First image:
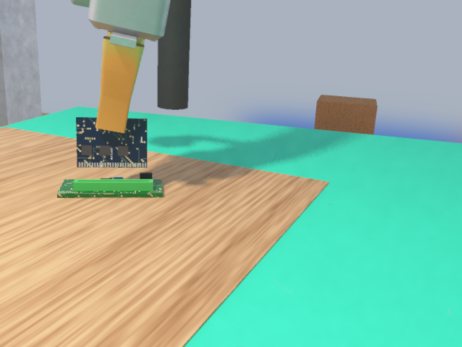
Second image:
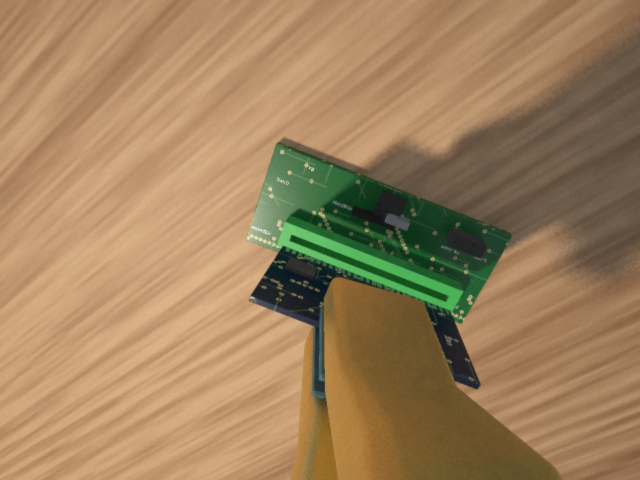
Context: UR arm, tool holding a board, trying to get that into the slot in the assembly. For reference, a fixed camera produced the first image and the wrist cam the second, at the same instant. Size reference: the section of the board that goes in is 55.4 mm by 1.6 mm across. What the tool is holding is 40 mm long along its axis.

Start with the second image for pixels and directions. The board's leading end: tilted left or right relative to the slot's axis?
Left
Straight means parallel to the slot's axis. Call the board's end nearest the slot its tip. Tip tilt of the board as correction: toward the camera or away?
As correction, the tip should be tilted 6° toward the camera.
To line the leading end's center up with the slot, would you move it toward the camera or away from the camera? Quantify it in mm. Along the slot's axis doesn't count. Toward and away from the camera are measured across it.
1.1 mm away
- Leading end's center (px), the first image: [112, 167]
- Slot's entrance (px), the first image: [114, 180]
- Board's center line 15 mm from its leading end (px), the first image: [112, 149]
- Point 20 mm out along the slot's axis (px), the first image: [113, 157]
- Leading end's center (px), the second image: [365, 280]
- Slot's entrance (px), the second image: [369, 268]
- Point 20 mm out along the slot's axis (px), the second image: [366, 297]
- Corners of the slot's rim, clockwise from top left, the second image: [291, 234], [449, 296], [446, 302], [289, 240]
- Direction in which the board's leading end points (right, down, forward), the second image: [0.10, -0.27, 0.96]
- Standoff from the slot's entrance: 11.2 mm
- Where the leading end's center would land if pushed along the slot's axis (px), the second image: [367, 265]
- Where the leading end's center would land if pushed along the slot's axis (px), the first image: [112, 180]
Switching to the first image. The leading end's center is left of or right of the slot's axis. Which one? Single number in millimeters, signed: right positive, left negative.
-0.9
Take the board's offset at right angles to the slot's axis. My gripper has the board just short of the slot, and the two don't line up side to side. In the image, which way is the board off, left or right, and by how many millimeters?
Left, 0.9 mm
